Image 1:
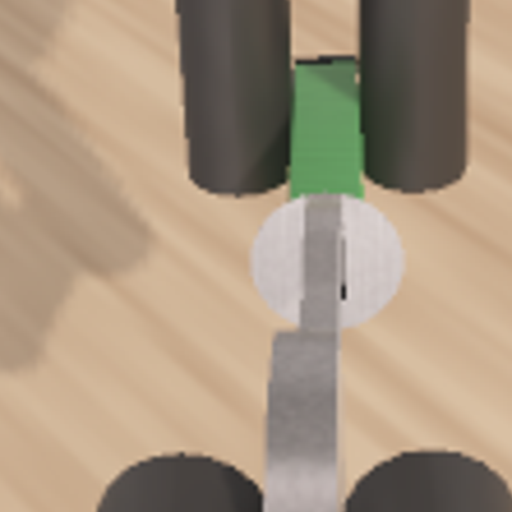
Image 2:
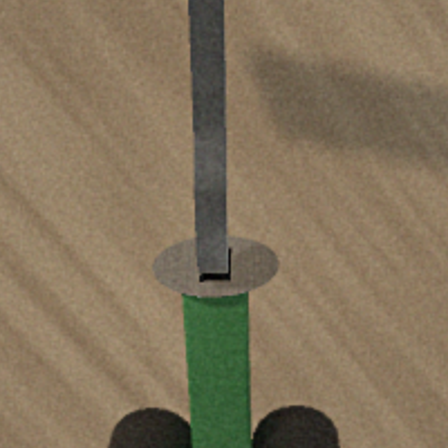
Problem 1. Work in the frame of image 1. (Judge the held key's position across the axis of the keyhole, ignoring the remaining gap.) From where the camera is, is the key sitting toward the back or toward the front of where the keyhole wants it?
front
